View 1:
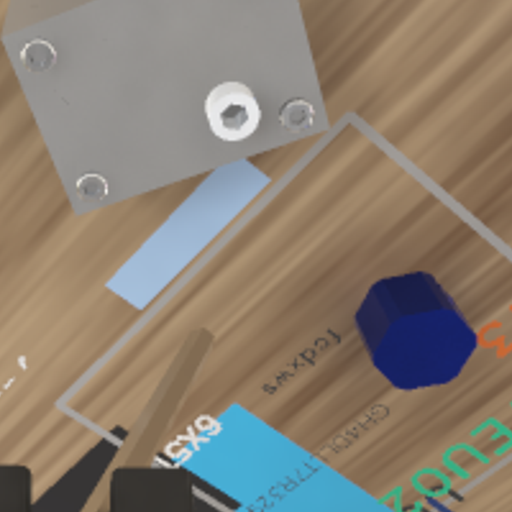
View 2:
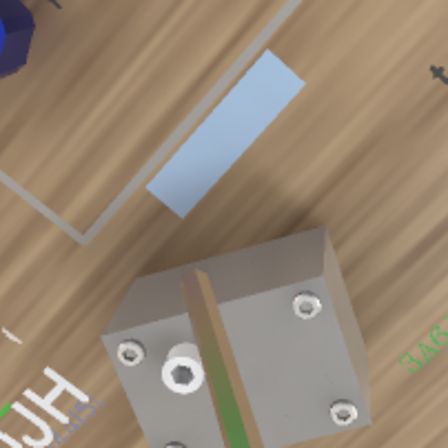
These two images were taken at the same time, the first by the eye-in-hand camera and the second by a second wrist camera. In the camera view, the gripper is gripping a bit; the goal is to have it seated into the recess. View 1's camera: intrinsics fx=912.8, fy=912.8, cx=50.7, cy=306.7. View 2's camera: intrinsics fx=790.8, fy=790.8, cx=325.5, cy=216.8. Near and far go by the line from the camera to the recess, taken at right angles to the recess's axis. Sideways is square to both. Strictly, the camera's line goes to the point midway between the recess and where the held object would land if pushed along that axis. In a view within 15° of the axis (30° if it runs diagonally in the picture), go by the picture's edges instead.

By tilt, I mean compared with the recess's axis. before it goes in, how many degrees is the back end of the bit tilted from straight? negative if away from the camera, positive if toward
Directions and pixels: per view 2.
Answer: -4°
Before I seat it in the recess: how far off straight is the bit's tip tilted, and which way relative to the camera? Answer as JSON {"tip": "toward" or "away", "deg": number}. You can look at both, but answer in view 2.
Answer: {"tip": "toward", "deg": 4}
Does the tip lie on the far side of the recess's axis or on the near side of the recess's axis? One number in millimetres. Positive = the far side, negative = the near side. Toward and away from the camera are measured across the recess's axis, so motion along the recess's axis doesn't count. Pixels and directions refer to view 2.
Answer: -34.4
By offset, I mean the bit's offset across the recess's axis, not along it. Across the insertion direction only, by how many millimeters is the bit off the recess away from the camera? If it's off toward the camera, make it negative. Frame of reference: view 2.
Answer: -34.4 mm
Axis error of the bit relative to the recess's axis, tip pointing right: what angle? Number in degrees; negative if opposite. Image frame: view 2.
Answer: -22
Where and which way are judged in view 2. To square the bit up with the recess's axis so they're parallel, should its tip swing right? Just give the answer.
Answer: yes
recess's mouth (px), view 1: (234, 117)
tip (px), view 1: (202, 339)
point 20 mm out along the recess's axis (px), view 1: (251, 159)
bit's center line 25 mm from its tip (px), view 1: (169, 397)
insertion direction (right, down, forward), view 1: [0.02, -0.53, 0.85]
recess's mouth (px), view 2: (182, 375)
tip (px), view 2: (193, 279)
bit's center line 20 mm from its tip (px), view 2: (214, 349)
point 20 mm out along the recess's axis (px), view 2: (163, 427)
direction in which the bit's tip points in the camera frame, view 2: [-0.30, -0.49, 0.82]
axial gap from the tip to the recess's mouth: 23.7 mm
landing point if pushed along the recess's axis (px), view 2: (213, 233)
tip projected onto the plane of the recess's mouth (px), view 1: (189, 274)
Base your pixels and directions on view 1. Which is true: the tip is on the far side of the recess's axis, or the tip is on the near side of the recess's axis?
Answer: far side
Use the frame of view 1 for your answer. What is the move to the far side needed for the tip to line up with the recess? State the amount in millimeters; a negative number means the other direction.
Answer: -30.4
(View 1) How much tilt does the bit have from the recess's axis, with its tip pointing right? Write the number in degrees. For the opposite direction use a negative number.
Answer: +15
